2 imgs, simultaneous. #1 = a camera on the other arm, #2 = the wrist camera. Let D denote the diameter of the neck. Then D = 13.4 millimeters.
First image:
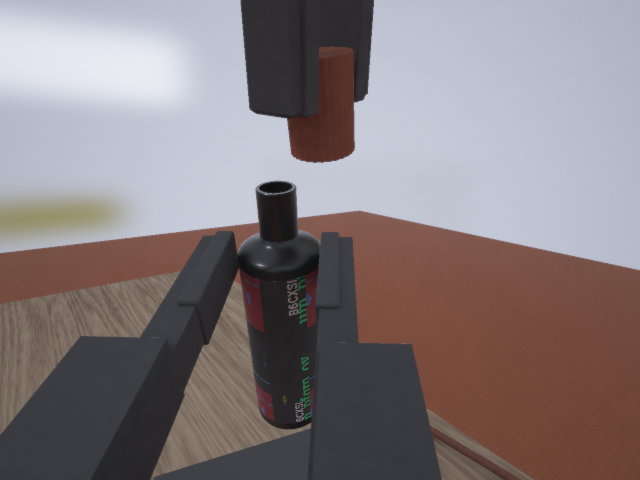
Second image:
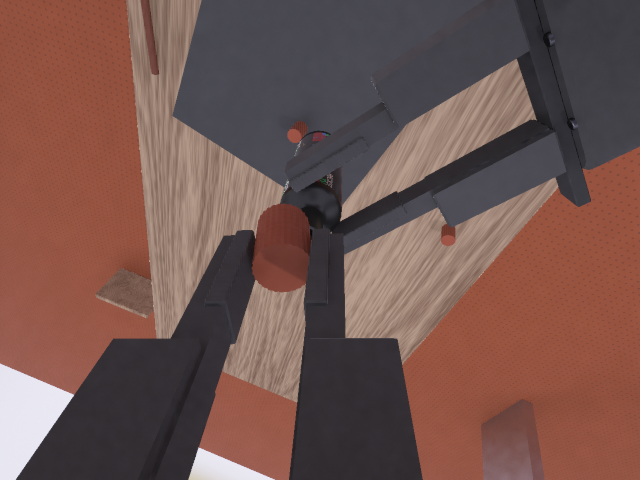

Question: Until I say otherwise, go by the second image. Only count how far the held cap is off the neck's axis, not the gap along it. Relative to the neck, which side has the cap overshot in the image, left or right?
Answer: Left

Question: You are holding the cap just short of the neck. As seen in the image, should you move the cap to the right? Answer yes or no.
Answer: Yes

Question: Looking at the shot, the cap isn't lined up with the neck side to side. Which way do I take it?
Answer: Right

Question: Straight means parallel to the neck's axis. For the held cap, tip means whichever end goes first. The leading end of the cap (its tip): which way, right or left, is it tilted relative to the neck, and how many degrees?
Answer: Left, 7°

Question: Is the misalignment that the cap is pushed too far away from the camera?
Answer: No

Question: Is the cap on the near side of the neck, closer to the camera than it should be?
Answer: Yes

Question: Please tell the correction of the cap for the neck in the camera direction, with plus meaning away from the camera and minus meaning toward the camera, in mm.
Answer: +12 mm

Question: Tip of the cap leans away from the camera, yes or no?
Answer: Yes

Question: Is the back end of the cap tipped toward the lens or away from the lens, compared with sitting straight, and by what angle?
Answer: Toward the lens, 3°

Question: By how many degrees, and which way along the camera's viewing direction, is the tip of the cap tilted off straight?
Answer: 3° away from the camera
